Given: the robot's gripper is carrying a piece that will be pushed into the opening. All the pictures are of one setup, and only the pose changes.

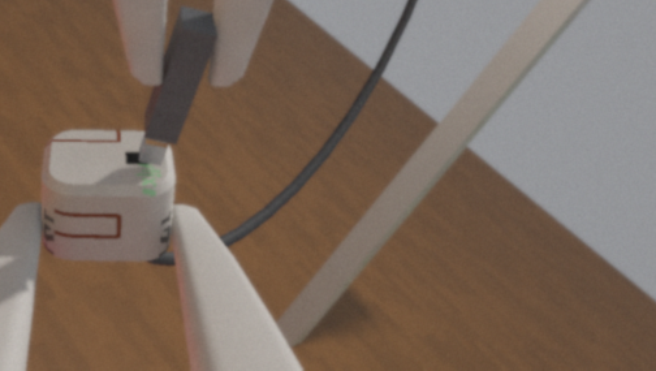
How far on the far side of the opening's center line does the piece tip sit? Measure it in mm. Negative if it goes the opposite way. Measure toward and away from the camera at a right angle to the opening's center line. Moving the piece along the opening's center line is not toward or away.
-2
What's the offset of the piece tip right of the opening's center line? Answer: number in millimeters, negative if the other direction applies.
2
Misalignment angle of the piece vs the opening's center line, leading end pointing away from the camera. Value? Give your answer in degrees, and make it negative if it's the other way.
8
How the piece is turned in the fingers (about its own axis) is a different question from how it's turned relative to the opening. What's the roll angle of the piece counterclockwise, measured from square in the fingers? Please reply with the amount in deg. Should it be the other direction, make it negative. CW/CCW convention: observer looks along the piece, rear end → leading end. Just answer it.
-3
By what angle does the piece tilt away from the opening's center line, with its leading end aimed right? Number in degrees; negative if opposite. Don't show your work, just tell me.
-13

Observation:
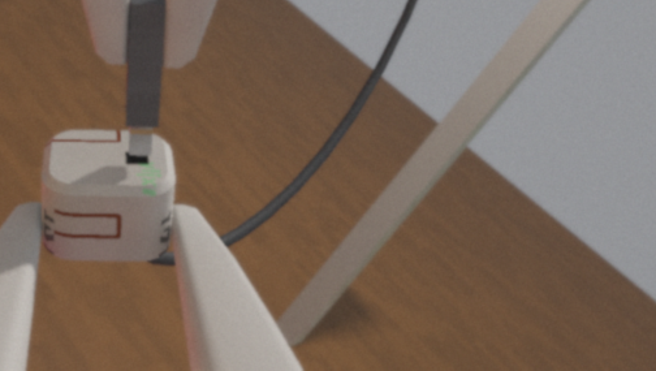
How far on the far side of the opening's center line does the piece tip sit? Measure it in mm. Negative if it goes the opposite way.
-1
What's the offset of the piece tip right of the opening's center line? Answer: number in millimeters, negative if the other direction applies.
0
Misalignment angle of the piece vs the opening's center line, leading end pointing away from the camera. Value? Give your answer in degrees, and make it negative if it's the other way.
0
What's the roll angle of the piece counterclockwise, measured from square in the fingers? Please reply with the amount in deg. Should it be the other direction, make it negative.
4
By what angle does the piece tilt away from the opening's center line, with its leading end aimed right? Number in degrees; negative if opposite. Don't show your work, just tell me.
0

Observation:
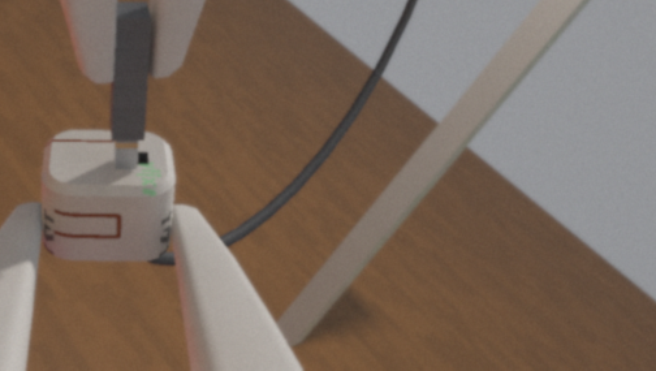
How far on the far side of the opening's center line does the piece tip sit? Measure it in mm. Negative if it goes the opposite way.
-3
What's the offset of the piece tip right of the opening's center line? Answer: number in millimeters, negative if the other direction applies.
-2
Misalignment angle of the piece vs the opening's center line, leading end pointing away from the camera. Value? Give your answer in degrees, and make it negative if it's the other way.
0
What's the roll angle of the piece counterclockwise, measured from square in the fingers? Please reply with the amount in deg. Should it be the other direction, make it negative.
-12
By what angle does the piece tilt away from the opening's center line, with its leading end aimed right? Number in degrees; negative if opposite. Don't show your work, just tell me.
0

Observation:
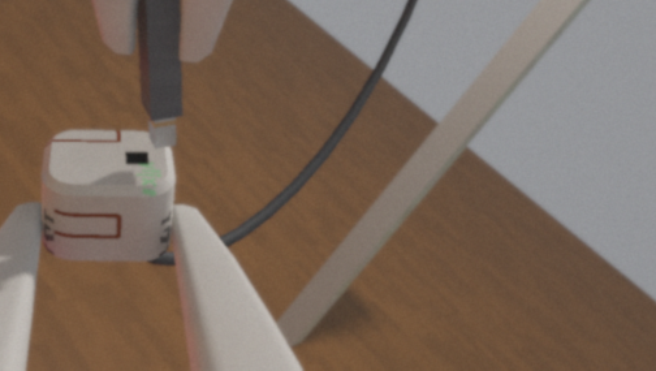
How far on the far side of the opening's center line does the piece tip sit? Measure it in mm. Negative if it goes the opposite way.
0
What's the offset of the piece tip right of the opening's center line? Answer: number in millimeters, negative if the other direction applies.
5
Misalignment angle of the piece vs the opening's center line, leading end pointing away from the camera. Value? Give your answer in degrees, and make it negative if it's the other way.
1
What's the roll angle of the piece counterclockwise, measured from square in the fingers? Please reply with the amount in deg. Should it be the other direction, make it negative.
25
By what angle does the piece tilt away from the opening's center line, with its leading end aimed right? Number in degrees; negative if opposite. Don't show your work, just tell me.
5

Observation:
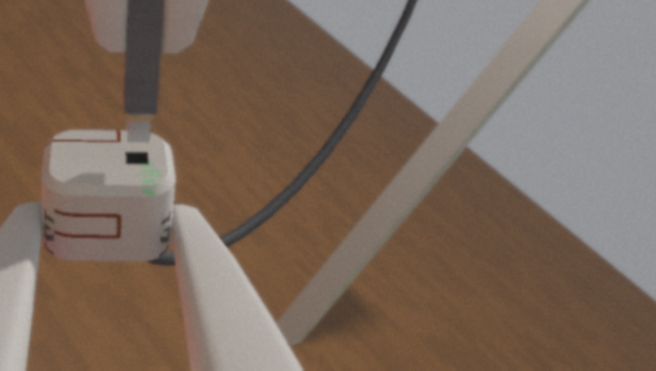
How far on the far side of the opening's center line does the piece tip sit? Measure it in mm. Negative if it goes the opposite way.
0
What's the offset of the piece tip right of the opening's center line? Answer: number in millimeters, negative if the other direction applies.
0
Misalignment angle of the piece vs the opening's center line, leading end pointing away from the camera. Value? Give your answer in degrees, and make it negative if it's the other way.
0
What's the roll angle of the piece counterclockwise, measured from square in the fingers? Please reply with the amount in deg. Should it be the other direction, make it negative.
0
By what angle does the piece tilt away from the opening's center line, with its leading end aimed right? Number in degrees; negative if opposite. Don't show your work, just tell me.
0

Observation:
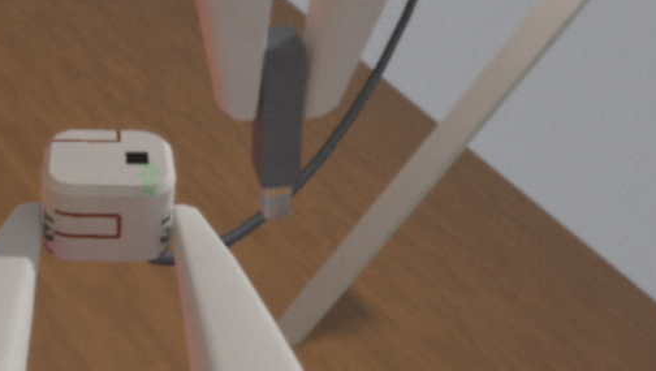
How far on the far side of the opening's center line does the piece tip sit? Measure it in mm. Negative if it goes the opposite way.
-19
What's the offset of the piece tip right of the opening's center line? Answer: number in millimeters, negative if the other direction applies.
24
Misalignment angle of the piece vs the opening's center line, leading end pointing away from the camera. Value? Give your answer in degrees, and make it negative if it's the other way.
1
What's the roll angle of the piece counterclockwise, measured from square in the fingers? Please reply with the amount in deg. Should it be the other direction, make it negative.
-4
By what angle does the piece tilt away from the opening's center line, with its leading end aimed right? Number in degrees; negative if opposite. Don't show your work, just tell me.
6

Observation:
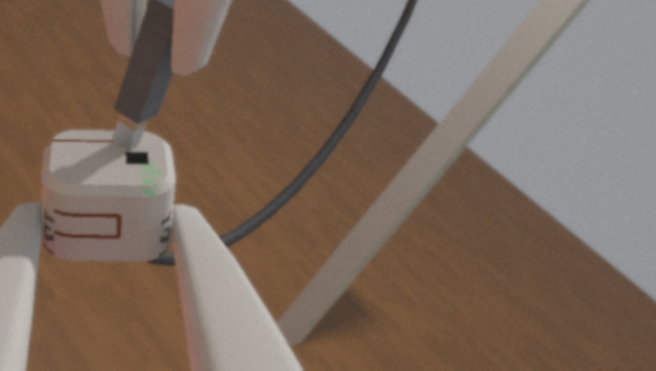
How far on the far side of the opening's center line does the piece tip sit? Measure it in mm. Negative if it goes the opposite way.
4
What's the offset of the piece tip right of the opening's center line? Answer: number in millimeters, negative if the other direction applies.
-2
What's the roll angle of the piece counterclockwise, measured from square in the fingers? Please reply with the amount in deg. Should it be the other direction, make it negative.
1
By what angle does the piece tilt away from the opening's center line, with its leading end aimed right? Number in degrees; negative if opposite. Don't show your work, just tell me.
-14

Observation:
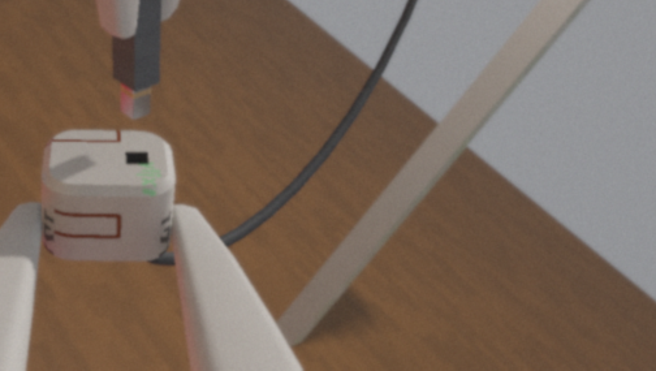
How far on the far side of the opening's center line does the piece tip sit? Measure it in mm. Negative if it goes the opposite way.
7
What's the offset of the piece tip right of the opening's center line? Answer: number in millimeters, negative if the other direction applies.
-1
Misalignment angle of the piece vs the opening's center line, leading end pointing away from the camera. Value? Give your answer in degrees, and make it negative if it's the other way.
0
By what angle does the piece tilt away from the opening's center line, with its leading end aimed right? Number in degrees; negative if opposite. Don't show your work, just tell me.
2
